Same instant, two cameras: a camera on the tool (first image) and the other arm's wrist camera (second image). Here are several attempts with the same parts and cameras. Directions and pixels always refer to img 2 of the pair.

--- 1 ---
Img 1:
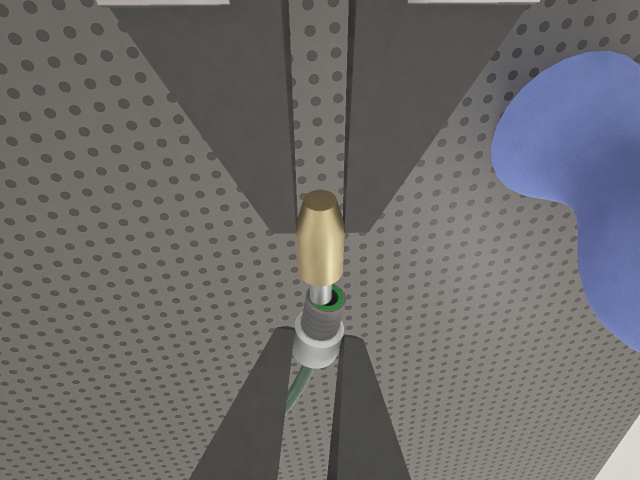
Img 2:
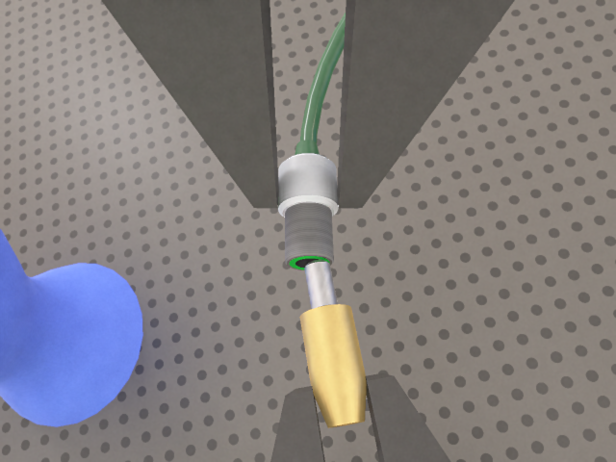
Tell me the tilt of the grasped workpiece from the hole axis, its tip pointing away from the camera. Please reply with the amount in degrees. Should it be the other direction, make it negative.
1
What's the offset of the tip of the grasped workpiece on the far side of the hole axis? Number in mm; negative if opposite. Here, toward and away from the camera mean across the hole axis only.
-1.1
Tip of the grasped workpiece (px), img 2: (316, 263)

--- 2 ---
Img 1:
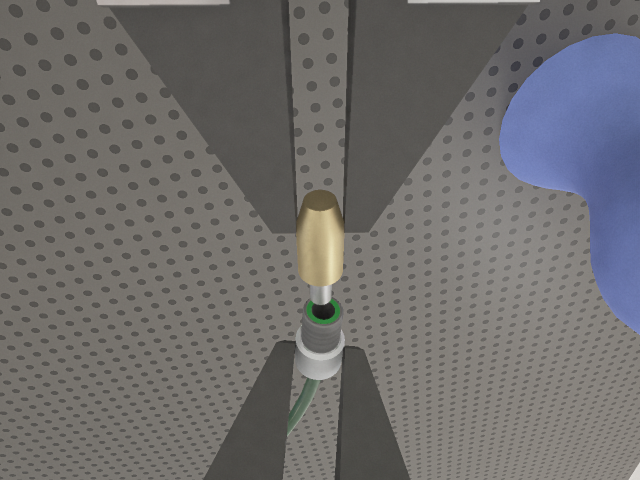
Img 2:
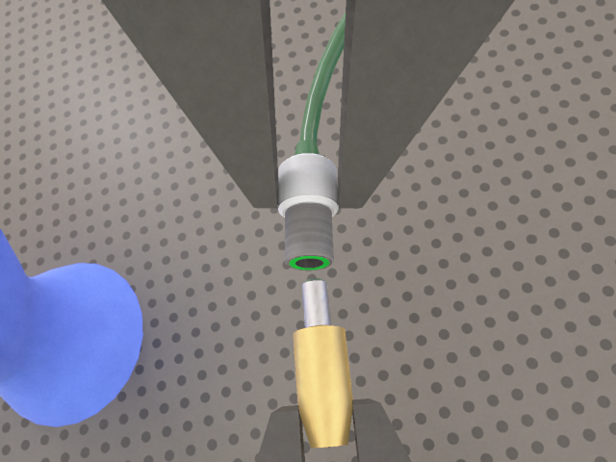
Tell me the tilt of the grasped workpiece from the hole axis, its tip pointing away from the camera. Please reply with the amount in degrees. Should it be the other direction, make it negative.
0
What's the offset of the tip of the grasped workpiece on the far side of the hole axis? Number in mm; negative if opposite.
0.8
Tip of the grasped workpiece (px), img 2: (314, 281)

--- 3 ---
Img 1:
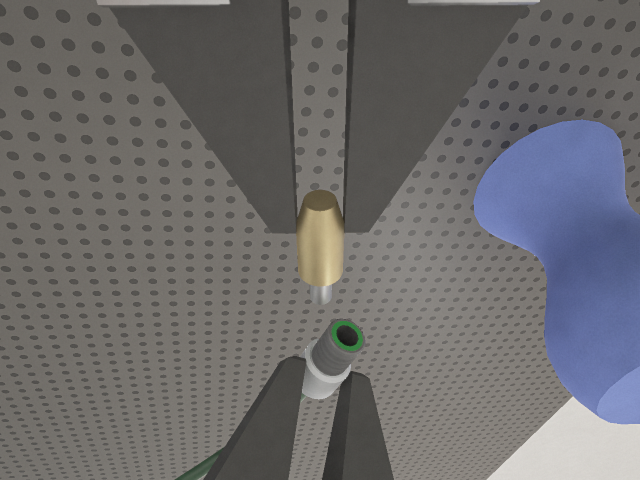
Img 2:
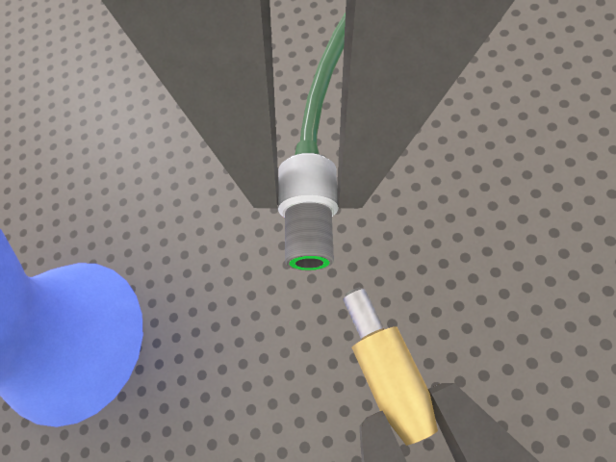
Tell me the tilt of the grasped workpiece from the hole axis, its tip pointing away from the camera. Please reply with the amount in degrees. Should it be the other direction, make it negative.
-2
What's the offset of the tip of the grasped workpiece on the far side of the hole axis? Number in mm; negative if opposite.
6.0
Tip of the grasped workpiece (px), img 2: (352, 291)

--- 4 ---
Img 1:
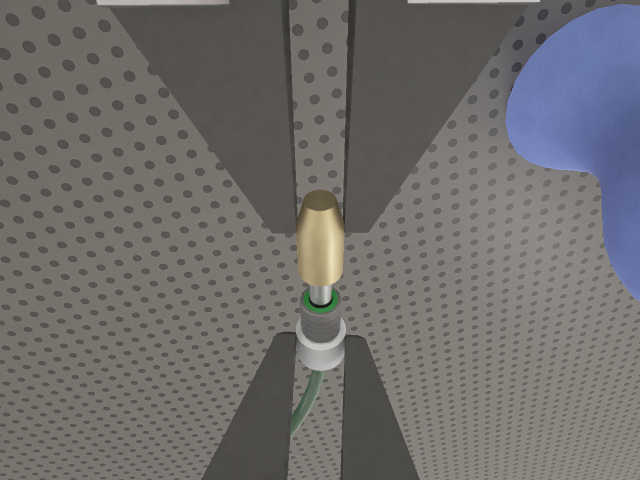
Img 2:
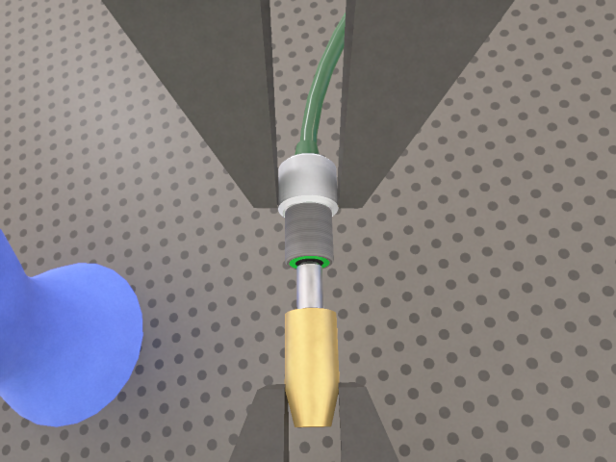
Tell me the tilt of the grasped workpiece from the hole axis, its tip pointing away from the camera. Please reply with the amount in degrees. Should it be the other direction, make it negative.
0
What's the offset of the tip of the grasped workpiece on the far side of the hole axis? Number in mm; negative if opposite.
0.0
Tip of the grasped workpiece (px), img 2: (309, 264)

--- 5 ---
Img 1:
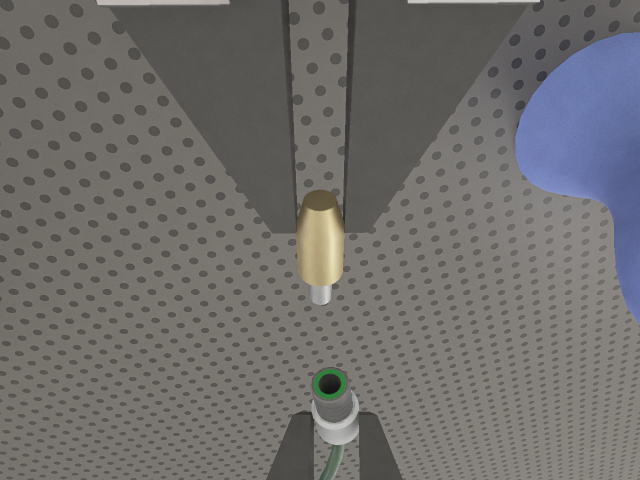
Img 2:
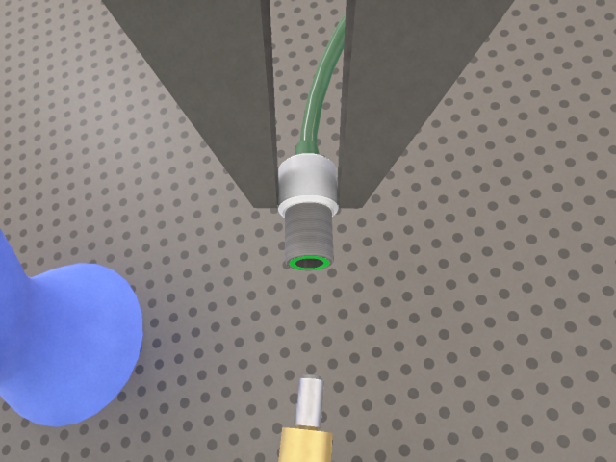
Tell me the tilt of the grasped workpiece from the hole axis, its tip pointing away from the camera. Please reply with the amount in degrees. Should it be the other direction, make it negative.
0
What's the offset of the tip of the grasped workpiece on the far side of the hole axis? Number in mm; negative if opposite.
11.7
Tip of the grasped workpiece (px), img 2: (312, 376)
